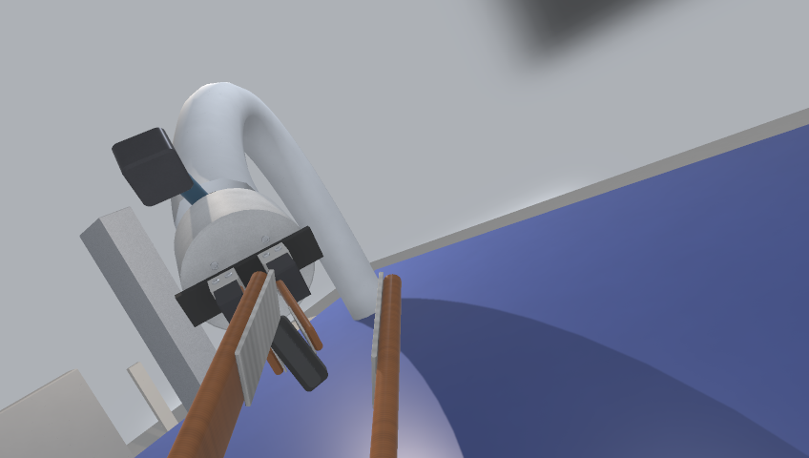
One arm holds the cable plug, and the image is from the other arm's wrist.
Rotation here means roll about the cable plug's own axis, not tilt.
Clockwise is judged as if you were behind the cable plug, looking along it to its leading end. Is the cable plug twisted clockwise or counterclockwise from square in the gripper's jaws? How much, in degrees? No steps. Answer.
Clockwise, 9°
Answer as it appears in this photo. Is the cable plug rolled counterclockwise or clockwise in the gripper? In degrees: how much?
Counterclockwise, 9°
